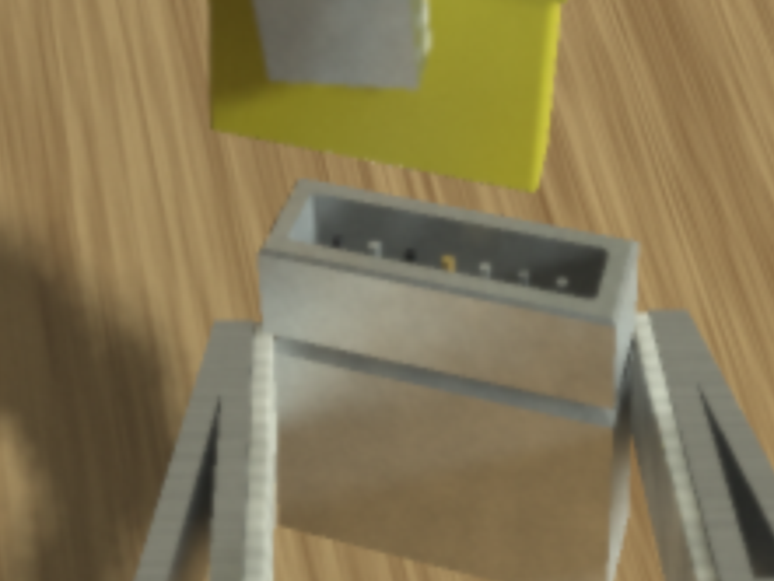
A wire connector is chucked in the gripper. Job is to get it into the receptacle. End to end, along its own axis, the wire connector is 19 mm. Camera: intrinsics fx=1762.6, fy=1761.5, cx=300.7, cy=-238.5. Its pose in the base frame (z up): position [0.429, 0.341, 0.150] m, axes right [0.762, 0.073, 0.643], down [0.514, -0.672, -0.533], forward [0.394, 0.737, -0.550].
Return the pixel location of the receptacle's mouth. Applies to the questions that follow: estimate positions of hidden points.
(447, 244)
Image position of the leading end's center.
(377, 139)
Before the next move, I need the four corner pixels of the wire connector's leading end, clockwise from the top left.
(230, 86), (547, 146), (535, 196), (207, 132)
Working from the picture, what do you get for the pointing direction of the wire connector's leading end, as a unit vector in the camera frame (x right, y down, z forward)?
[-0.01, 0.88, 0.47]
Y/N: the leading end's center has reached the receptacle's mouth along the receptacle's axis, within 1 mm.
no
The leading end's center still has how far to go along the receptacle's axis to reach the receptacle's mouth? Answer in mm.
12.9 mm
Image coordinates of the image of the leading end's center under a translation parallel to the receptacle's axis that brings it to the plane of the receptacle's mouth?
(382, 276)
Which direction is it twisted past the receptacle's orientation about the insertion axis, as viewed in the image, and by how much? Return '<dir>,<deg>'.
counterclockwise,4
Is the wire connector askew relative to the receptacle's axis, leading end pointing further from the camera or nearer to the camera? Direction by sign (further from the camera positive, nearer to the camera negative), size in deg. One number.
2
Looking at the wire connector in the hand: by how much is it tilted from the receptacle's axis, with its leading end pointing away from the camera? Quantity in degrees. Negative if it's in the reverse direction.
2
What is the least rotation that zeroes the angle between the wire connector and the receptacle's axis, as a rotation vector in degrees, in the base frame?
[-2, -4, 0]
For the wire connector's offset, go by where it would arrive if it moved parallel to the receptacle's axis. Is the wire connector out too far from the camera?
No
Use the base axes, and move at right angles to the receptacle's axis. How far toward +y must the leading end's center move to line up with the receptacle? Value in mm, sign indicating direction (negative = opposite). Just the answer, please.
3.6
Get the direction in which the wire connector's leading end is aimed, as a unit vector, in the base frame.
[0.63, -0.25, -0.74]
